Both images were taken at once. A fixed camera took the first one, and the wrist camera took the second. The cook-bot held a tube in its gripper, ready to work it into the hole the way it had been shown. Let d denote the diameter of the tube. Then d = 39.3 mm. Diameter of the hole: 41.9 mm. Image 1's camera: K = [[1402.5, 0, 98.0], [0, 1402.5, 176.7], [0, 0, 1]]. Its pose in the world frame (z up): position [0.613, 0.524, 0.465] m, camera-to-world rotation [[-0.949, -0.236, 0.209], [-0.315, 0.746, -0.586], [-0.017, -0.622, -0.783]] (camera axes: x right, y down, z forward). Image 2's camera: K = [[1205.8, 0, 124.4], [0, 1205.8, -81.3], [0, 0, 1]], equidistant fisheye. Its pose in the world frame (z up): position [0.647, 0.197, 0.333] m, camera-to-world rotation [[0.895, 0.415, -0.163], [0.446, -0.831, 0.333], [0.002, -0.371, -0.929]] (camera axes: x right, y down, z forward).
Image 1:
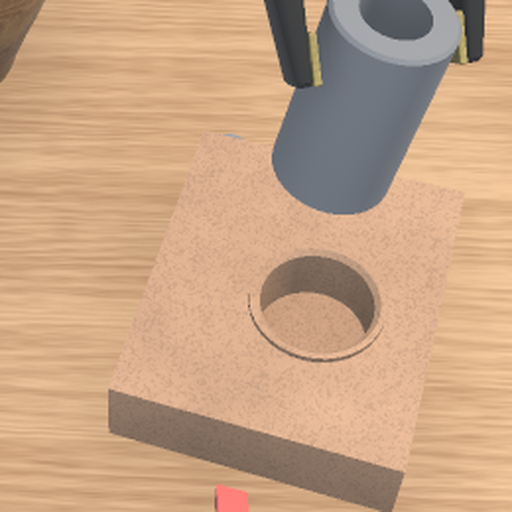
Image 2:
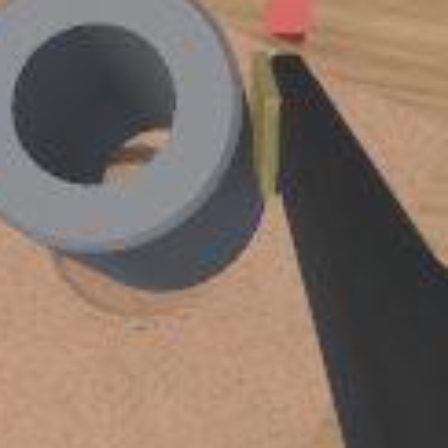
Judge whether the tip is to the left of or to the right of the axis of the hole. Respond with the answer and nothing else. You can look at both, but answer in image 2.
Right
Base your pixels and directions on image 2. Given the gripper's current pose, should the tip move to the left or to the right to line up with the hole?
Left
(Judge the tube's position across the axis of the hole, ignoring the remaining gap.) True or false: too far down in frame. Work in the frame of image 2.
True
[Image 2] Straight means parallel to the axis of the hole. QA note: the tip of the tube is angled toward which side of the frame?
Right
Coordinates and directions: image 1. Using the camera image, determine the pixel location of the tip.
(330, 167)
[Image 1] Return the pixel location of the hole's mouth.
(317, 299)
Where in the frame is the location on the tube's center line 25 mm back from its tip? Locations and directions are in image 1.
(352, 115)
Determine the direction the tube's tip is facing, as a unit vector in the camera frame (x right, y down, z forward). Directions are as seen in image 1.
[-0.14, 0.63, 0.76]
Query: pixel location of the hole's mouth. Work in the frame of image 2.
(138, 226)
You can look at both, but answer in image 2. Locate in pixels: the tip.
(161, 187)
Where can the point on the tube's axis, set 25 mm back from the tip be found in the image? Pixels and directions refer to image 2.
(141, 163)
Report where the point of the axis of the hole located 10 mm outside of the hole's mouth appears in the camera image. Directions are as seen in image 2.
(139, 221)
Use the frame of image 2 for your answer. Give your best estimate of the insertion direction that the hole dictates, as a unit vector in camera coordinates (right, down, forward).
[0.00, 0.37, 0.93]
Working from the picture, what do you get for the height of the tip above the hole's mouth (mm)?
75.2
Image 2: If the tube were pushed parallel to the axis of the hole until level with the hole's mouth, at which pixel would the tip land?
(151, 234)
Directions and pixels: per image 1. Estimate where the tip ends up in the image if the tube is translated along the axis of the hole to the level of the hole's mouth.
(307, 296)
